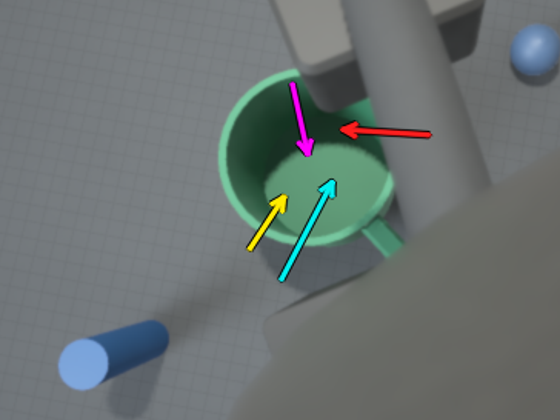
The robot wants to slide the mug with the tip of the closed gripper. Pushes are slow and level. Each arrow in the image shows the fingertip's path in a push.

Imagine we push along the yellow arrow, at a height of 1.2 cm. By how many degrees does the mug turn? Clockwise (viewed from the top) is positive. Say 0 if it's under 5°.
23
